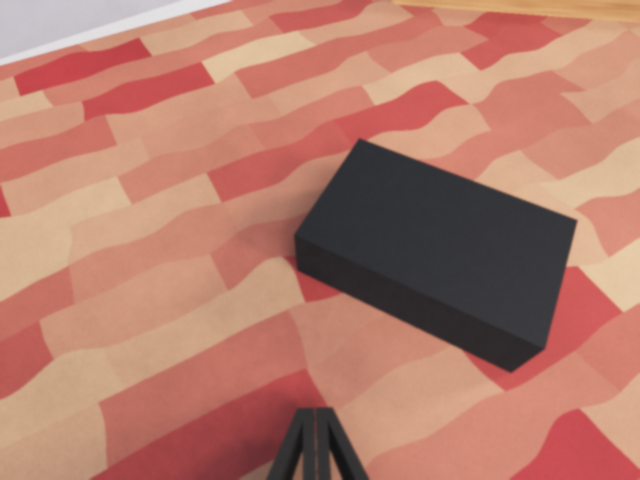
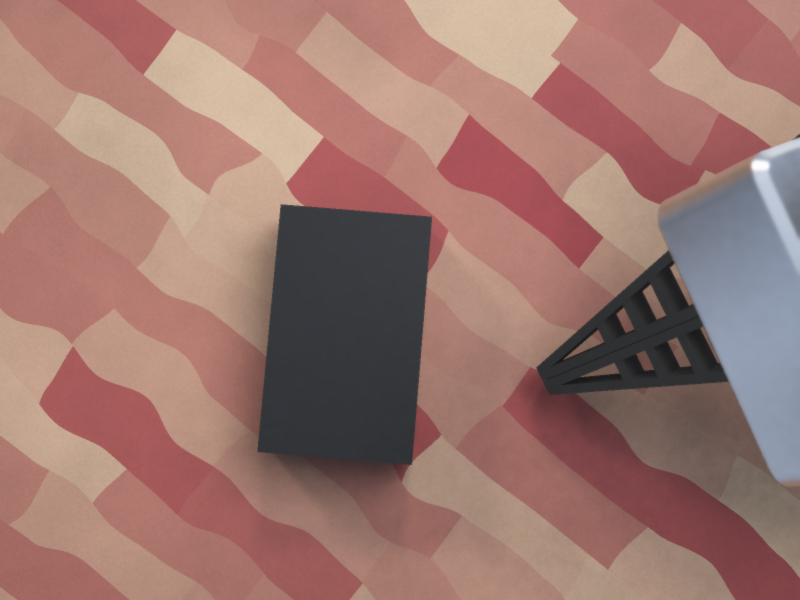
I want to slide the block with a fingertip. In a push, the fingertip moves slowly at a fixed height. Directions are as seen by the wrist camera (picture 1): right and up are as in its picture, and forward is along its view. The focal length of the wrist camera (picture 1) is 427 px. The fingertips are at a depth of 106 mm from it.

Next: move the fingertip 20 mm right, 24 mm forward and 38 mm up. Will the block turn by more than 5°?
Yes.

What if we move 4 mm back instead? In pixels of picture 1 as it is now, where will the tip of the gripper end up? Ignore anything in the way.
(315, 426)
